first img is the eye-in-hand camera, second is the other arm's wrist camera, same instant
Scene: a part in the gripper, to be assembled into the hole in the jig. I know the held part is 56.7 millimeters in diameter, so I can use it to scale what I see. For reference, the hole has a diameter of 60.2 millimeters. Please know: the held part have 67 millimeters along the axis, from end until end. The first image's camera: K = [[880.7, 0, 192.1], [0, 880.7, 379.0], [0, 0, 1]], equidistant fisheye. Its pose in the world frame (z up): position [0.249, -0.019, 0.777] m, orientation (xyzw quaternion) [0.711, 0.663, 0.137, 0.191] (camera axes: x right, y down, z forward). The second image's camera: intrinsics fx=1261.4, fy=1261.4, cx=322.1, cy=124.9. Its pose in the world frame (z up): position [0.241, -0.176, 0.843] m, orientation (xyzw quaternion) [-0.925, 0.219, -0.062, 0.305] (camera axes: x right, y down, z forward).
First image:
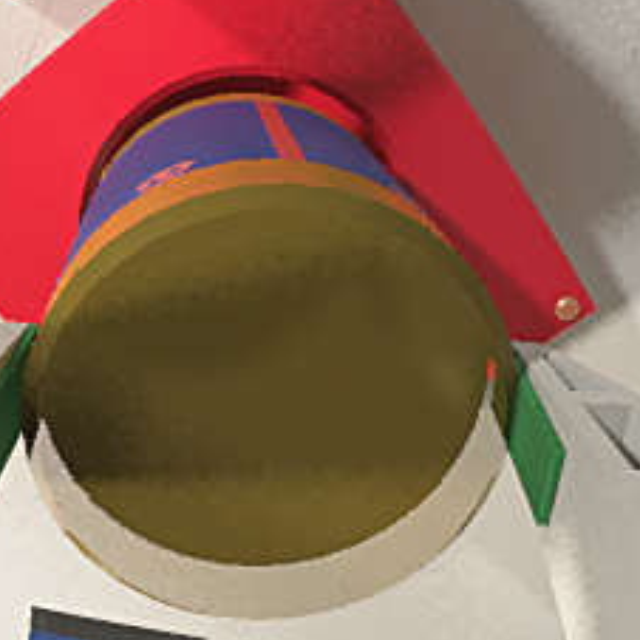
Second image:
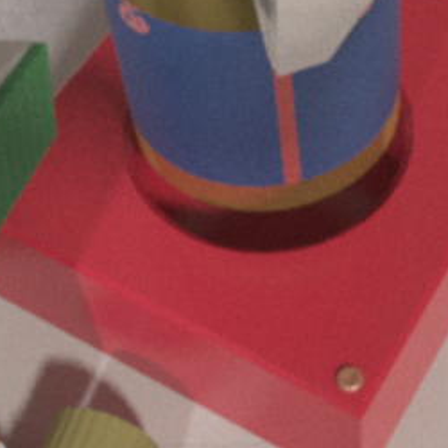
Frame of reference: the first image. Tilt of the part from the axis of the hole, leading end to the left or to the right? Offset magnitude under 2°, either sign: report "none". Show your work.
Leading end at [243, 248]
50 mm back along its center line: [264, 372]
If it were straight, that would be at [241, 373]
The difference has a component of 23.1 px to the right
At about 7.89 px/mm, that's 23.1 / 7.89 = 2.9 mm
Its back end leans asin(2.9 / 50) = 3° that way, so its leading end points to the left
So: Left
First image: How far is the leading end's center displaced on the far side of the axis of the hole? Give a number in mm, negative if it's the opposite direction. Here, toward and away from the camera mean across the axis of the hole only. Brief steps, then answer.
The first image: leading end at [243, 248], hole at [248, 235]
The second image: leading end at [267, 108], hole at [268, 128]
Let g be the gap along the axis, d the offset away from the first image's camera, and s the offset to the right in the first image
s ≈ -0.9 mm
In the first image it looks 2.4 mm out along the axis: 0.3 g + 0.95 d + 0.01 s = 2.4
In the second image it looks 4.2 mm out along the axis: 0.59 g + 0.23 d + 0.77 s = 4.2
Solving: g = 8.3 mm, d = -0.1 mm
So: -0.1
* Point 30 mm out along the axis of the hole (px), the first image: [248, 293]
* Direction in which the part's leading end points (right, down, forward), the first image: [0.00, -0.45, 0.89]
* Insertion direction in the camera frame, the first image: [0.06, -0.45, 0.89]
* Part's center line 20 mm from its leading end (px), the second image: [259, 45]
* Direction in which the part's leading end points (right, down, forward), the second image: [0.04, 0.63, 0.77]
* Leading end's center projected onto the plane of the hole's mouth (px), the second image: [269, 131]
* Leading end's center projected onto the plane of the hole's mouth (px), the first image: [243, 234]
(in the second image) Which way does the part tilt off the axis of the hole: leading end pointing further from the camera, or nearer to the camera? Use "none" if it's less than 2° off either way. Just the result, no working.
Nearer
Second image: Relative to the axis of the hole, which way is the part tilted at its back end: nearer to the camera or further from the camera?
Further
